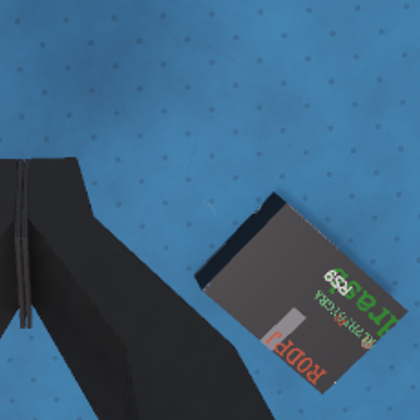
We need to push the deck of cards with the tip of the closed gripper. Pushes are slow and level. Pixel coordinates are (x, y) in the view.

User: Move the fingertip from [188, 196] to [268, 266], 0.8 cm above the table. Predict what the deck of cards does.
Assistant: It slides along with almost no turn.
